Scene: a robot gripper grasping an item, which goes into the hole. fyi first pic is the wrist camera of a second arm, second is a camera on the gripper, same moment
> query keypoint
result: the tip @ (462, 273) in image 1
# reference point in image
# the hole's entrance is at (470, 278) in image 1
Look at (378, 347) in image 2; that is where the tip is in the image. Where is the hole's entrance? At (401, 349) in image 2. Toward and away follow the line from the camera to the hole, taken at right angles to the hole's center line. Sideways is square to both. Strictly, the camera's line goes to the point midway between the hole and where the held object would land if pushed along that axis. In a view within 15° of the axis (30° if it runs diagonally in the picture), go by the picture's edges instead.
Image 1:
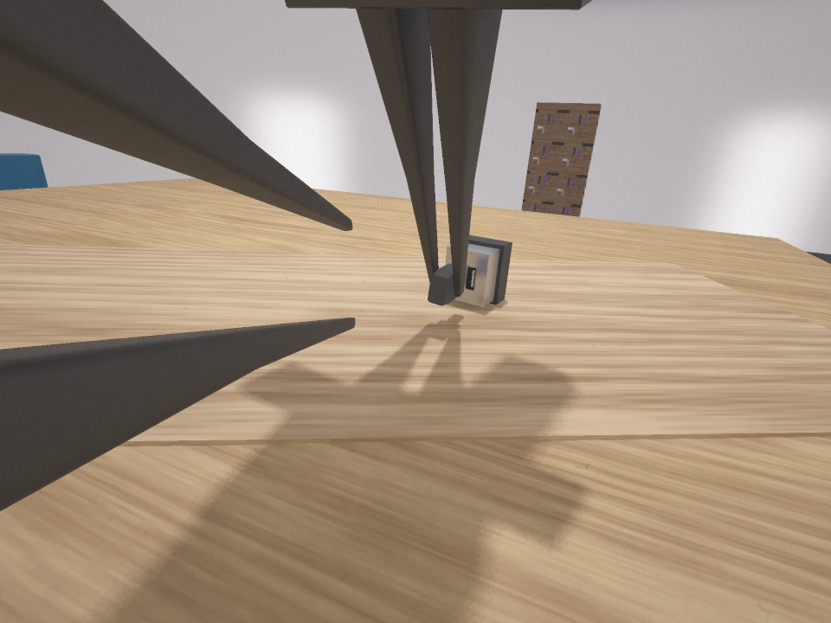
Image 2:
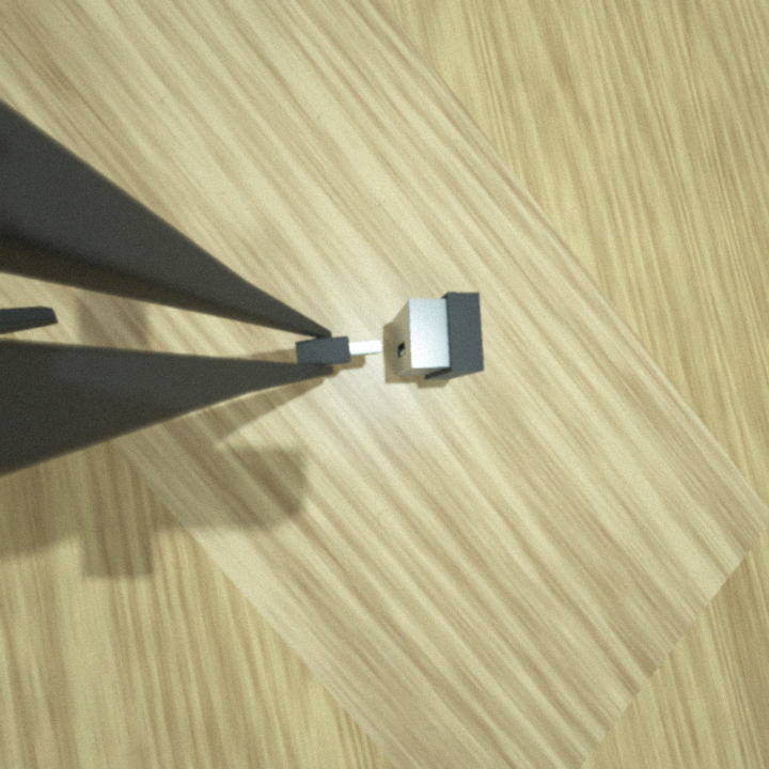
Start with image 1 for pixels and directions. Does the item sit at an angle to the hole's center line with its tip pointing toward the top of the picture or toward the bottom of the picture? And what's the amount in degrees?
up, 3°
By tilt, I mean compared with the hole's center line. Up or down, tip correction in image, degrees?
Down 3°
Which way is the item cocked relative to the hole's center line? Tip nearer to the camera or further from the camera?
further
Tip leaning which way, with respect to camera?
Away from the camera.
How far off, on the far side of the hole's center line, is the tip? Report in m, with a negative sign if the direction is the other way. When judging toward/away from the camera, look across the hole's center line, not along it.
-0.003
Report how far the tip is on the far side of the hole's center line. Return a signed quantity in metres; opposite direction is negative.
-0.003
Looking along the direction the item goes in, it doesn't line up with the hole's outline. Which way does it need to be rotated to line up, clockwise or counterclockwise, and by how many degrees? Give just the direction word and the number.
counterclockwise 5
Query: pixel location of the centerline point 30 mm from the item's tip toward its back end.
(438, 289)
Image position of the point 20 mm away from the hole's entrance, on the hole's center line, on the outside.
(453, 287)
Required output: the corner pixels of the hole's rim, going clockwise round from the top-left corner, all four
(467, 267), (475, 268), (473, 290), (465, 288)
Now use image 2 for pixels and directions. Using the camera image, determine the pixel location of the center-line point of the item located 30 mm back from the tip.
(301, 354)
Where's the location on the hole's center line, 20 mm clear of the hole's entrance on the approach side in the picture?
(353, 350)
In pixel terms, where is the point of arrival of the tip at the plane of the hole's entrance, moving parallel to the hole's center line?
(404, 347)
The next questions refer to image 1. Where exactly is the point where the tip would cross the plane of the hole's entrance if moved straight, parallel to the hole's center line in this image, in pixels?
(471, 269)
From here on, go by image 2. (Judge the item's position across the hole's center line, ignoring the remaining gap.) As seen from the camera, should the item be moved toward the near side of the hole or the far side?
far
